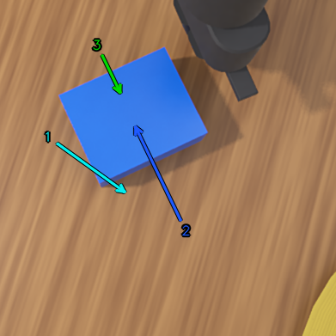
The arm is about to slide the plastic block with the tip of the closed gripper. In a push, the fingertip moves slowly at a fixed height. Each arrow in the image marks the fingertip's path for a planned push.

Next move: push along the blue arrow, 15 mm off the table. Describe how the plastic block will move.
It slides along with almost no turn.
